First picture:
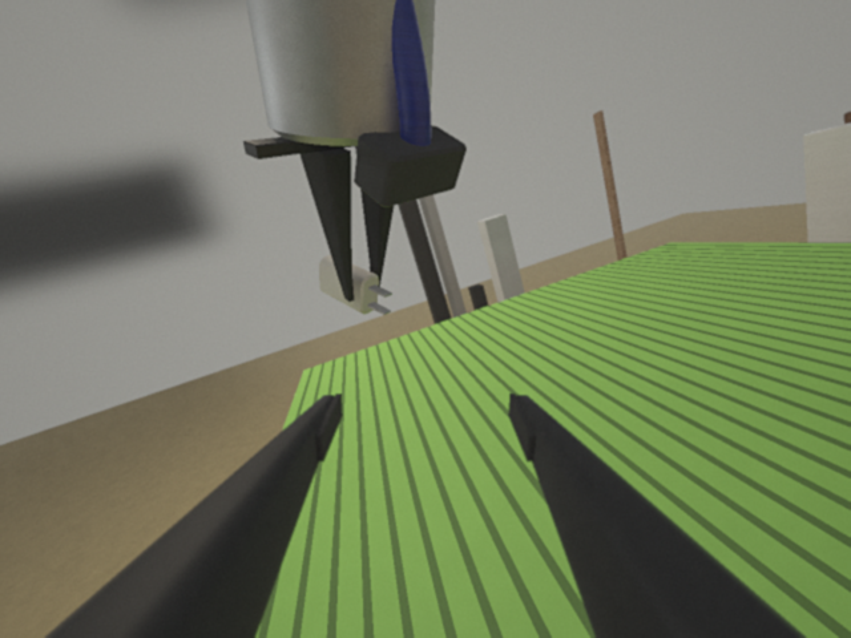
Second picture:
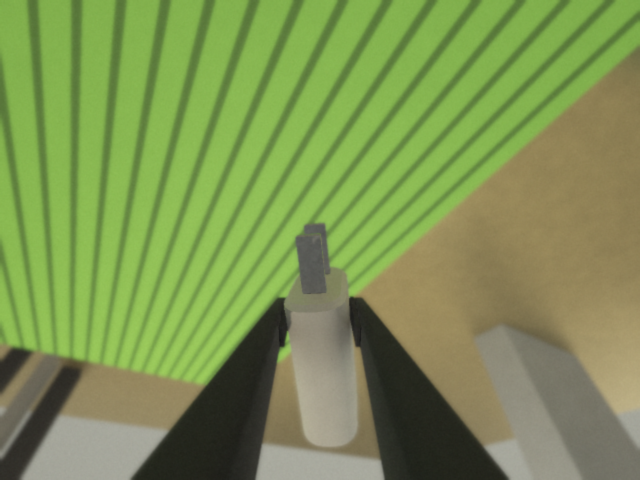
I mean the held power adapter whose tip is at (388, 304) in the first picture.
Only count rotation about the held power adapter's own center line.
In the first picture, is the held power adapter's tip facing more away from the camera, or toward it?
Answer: Toward
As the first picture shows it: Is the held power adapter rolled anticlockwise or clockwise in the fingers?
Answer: Clockwise
